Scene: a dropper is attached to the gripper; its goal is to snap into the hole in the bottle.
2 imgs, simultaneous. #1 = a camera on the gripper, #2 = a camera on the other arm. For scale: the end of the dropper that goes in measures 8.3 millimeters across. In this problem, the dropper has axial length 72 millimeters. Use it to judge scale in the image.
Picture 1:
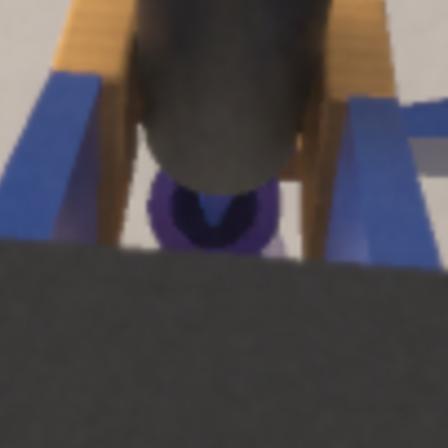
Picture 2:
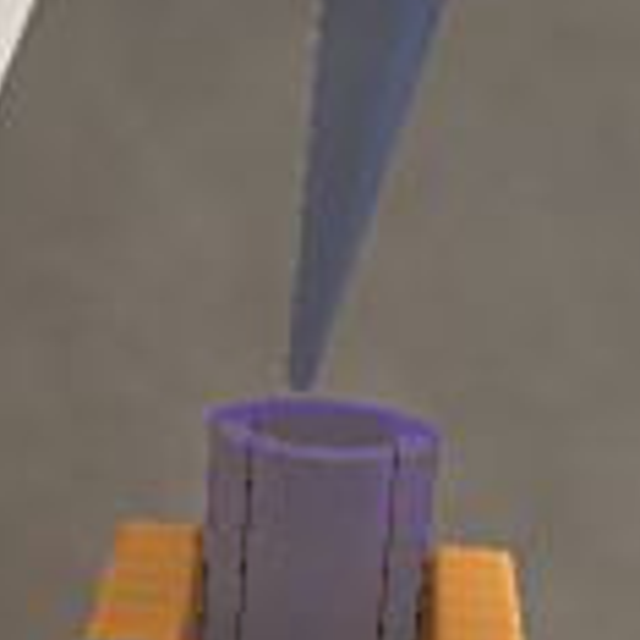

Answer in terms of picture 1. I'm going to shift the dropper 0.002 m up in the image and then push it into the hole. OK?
No. Tilt the dropper's rear end 2.9° left and 7.8° down in the image, pivoting on its tip. Then make that move, and push it straight in.
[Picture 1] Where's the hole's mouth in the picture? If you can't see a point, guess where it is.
(214, 204)
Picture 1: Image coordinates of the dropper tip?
(214, 218)
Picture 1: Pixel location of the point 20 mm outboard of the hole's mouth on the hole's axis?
(209, 166)
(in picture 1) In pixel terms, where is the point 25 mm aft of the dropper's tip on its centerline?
(221, 136)
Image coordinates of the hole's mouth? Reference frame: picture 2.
(326, 428)
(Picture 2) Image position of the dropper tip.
(297, 387)
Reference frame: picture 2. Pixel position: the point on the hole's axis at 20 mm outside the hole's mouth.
(350, 128)
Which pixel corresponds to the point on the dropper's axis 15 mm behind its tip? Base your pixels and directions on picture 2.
(344, 168)
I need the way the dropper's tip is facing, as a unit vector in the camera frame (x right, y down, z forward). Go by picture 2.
[-0.23, 0.91, 0.36]
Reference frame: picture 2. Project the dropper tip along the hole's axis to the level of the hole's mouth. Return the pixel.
(295, 425)
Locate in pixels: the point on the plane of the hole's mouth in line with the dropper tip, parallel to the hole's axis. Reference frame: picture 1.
(214, 222)
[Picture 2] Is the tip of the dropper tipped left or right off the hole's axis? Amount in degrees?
left, 7.6°
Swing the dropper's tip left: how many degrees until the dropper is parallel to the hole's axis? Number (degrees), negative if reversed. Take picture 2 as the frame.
-7.6
